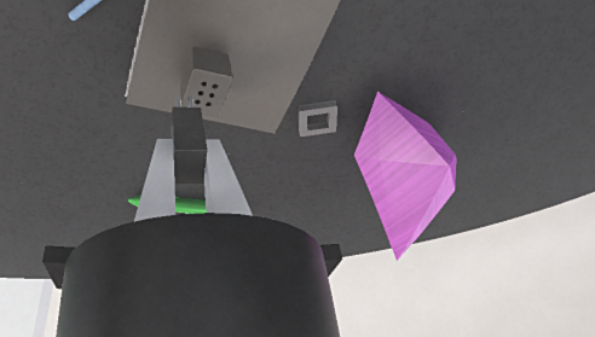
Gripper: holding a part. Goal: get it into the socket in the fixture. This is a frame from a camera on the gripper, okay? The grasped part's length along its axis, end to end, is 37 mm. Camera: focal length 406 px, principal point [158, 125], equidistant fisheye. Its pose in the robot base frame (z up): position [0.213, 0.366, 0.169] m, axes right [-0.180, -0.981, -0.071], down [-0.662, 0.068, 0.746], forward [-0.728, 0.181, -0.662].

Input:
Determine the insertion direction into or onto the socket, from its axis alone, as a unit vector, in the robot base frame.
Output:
[-0.13, 0.05, -0.99]
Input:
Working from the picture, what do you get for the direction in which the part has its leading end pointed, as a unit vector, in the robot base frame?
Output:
[-0.18, 0.11, -0.98]
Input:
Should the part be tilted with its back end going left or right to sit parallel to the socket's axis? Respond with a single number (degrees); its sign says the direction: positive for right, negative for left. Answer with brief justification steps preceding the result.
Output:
Leading end at [183, 107]
30 mm back along its center line: [188, 154]
If it were straight, that would be at [184, 158]
The difference has a component of 4.4 px right
At about 2.74 px/mm, that's 4.4 / 2.74 = 1.6 mm
Its back end leans asin(1.6 / 30) = 3° that way, so its leading end points left
Final answer: -3
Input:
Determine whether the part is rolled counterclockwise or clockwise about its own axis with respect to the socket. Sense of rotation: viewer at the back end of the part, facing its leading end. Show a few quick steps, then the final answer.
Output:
Across its leading end, its midline runs from [176, 107] to [191, 107]
Matched to the socket, that would run from [176, 106] to [191, 109]
So it's rolled about 12° counterclockwise
Final answer: Counterclockwise
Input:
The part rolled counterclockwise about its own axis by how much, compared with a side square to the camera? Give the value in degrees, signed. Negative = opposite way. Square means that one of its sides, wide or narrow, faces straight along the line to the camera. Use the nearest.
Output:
-7
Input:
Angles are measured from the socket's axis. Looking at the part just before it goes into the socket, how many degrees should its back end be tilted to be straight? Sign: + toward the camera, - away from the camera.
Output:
-3°
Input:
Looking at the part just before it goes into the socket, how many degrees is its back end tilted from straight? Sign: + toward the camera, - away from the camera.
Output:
+3°
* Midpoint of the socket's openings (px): [206, 94]
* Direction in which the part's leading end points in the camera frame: [-0.01, -0.60, 0.80]
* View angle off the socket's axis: 36°
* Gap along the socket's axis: 9.4 mm
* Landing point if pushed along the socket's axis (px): [183, 94]
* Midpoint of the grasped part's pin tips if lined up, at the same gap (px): [207, 107]
